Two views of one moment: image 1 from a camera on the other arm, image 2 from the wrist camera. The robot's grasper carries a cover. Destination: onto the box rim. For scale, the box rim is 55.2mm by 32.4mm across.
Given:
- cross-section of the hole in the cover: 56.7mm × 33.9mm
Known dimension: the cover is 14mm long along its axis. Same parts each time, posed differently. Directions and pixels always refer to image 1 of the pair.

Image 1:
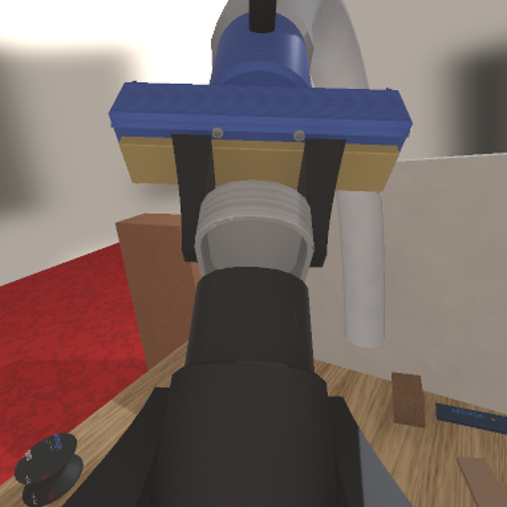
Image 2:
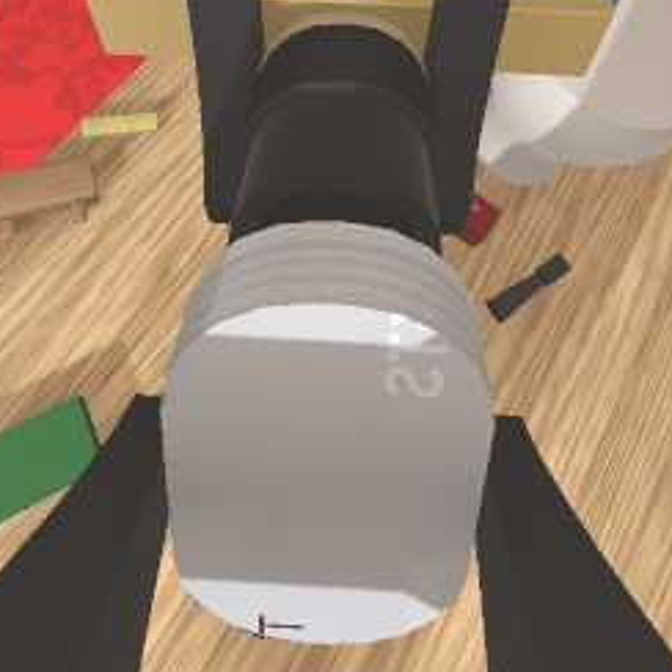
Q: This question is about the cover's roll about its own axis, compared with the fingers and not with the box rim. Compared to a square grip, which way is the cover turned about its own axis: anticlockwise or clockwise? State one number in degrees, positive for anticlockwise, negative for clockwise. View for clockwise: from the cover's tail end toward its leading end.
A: 0

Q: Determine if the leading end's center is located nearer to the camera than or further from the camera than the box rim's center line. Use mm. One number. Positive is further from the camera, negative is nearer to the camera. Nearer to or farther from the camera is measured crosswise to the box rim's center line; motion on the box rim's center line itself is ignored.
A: 0.0

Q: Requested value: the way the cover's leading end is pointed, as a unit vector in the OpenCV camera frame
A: [-0.05, 0.77, -0.64]

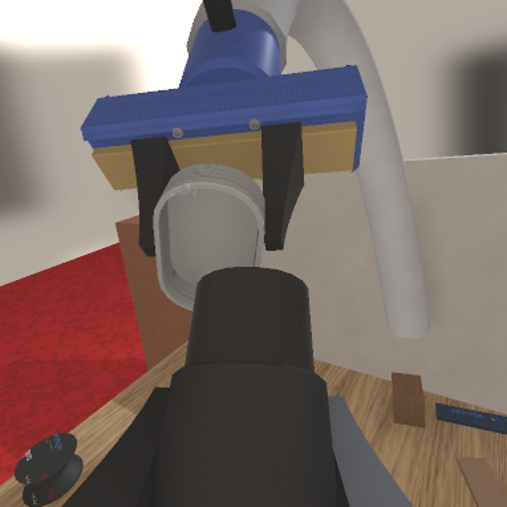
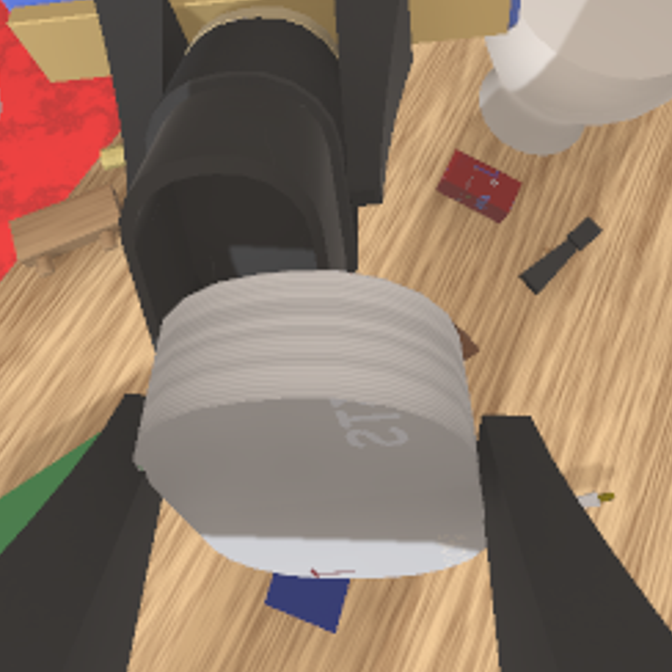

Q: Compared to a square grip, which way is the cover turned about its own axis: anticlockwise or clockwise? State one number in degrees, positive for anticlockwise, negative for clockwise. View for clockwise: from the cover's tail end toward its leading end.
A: 13

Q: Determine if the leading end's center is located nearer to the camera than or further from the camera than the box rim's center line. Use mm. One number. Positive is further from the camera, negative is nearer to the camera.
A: 1.6

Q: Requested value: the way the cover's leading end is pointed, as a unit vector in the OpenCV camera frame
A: [-0.06, 0.55, -0.83]
